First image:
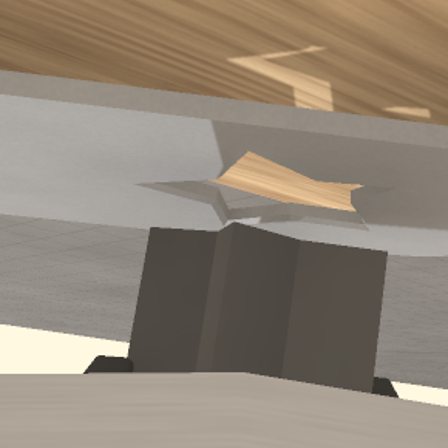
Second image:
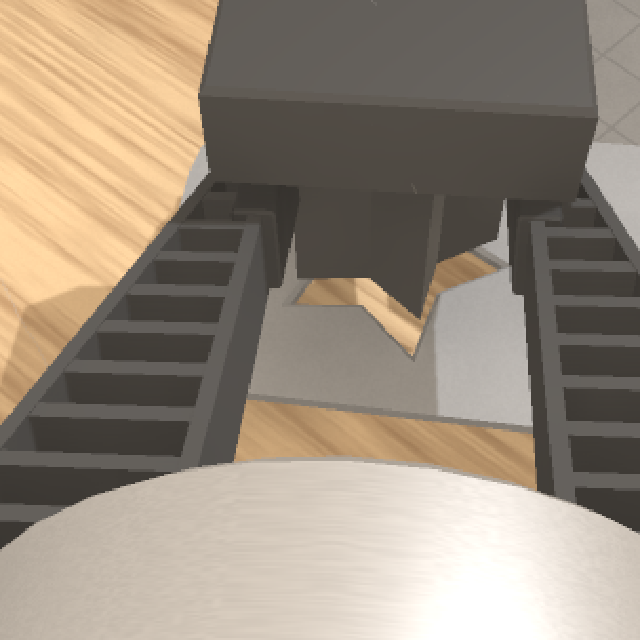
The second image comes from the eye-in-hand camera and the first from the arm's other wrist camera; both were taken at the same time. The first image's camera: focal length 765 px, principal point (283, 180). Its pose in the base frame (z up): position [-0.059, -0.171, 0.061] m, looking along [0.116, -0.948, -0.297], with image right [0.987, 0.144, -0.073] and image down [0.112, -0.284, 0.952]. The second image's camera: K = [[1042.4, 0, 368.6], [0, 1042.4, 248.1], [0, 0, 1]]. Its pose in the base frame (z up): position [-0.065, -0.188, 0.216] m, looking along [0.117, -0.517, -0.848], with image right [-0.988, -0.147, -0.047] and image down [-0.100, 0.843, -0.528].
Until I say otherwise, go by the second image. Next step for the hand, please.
Swing the held object's back end 4° left and 5° to the near side, pivoting on its tip. Roll it 5° clockwise, as seen from its back end. Then push it straight in.
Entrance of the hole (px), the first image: (278, 200)
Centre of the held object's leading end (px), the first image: (274, 245)
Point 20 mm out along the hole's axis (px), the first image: (269, 308)
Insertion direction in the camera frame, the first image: [0.07, -0.95, 0.30]
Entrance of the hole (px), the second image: (390, 254)
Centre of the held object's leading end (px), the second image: (389, 233)
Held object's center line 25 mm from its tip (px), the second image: (394, 153)
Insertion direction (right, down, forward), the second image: [0.05, 0.53, 0.85]
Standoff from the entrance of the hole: 8.5 mm
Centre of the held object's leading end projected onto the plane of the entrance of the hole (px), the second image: (390, 254)
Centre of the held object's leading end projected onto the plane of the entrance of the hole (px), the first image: (278, 200)
